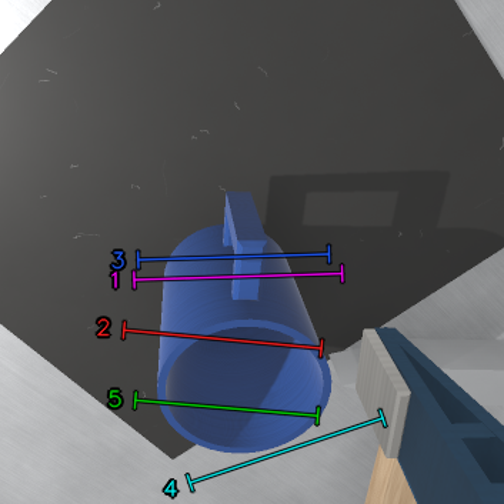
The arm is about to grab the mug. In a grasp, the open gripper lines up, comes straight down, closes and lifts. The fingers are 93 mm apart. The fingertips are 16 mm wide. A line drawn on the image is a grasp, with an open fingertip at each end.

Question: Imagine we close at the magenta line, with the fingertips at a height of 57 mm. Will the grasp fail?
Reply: No.
